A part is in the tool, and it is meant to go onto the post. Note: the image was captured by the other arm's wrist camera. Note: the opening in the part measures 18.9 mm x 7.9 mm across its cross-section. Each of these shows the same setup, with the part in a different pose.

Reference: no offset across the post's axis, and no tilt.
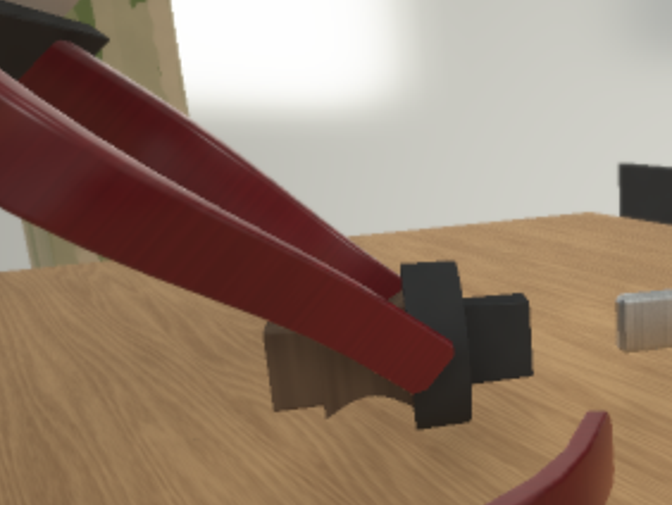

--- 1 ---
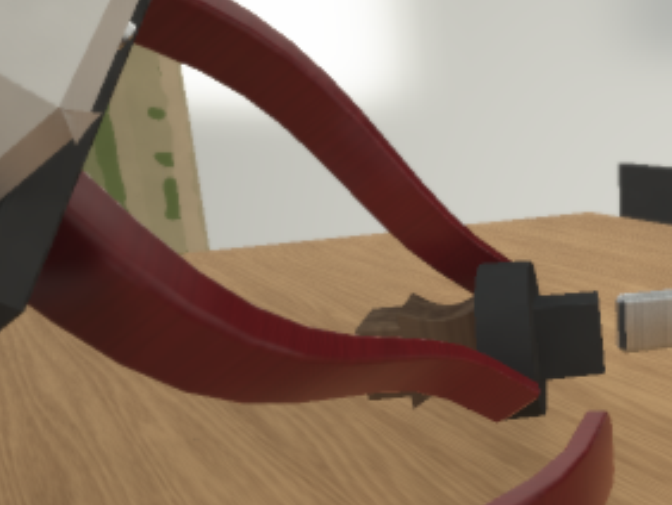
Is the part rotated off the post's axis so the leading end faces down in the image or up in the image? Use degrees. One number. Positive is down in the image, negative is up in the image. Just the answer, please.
1.1

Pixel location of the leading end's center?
[601, 332]

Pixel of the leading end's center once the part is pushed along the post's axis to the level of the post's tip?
[622, 329]

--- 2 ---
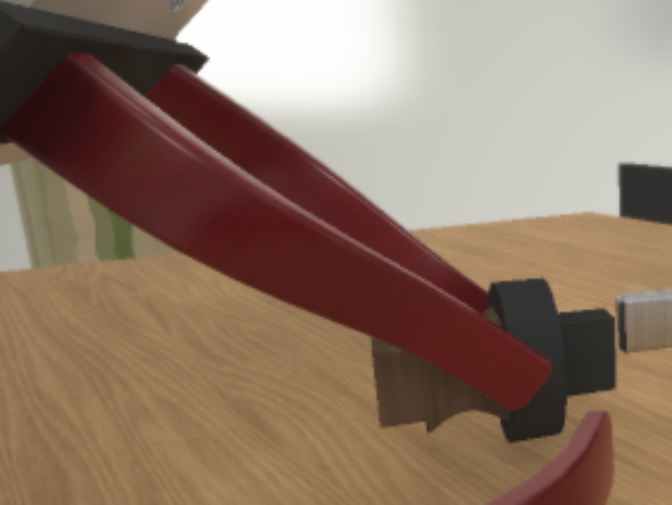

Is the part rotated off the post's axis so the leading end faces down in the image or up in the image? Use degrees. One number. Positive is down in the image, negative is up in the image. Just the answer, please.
-0.5

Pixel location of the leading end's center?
[610, 348]

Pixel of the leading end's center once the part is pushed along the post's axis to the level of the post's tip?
[622, 346]

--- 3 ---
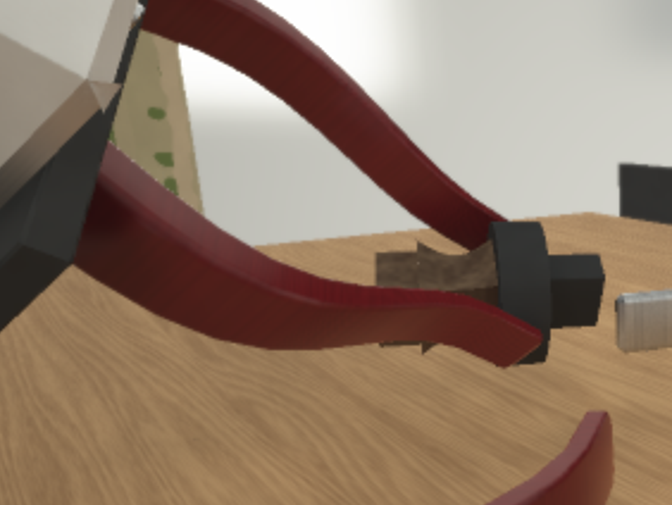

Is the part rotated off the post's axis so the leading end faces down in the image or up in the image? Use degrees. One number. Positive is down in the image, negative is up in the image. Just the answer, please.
2.6

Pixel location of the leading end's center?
[597, 290]

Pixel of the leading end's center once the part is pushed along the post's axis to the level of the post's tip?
[602, 289]

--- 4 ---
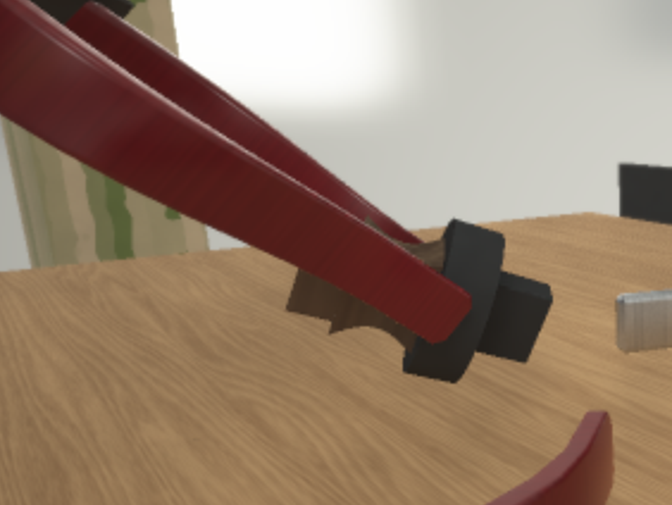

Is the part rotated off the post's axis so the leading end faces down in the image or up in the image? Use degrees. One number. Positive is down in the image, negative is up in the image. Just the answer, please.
20.9

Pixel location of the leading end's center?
[538, 324]

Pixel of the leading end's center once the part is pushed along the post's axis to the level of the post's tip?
[611, 316]

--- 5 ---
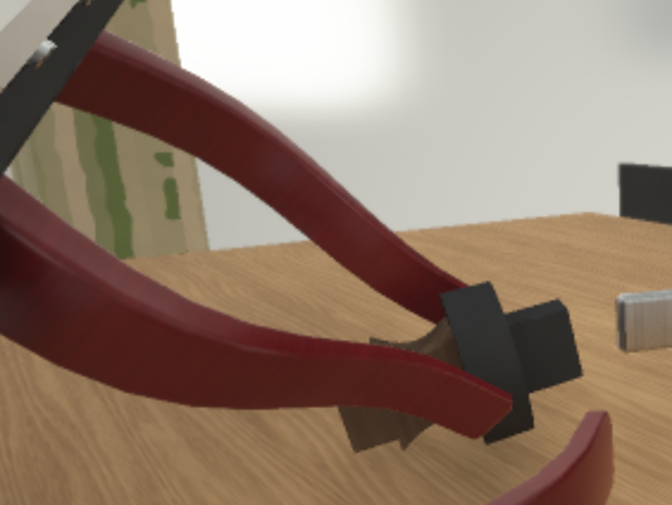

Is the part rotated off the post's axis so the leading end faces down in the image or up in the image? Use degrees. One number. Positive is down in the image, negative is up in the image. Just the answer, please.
-10.5

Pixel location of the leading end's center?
[571, 337]

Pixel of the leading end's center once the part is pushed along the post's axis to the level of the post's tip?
[615, 332]

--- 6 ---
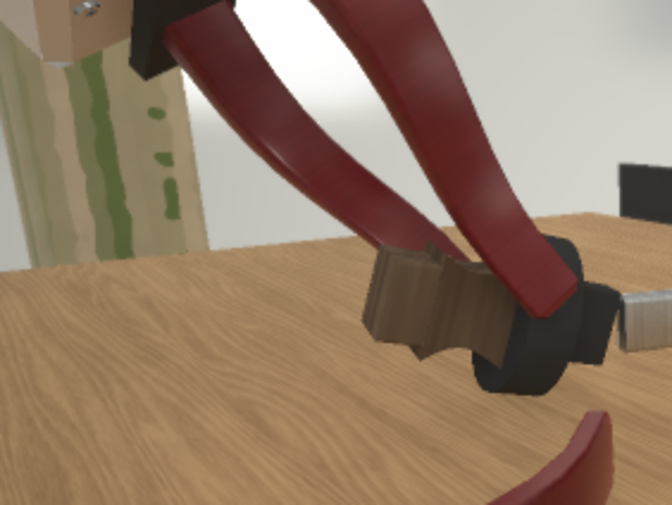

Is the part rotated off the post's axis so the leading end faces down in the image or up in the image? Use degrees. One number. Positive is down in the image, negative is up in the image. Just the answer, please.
13.2

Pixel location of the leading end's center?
[604, 325]

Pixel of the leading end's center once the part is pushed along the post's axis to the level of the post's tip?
[619, 323]

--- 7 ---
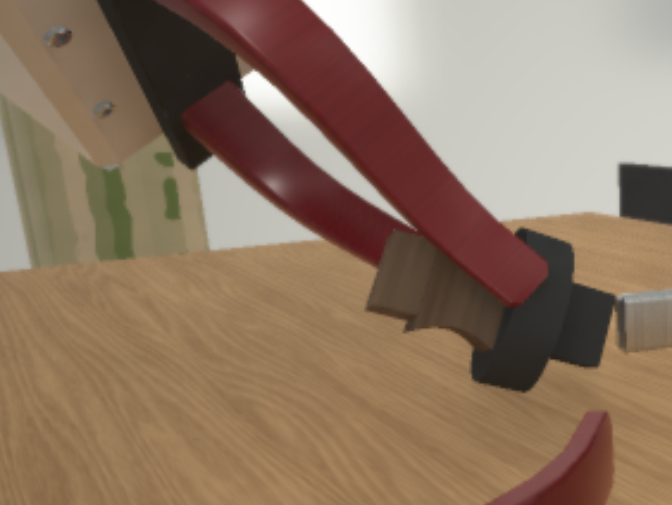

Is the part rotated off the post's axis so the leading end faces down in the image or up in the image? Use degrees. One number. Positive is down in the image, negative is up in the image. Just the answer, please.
21.1

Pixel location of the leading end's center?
[601, 332]

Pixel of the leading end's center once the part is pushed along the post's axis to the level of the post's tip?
[616, 330]
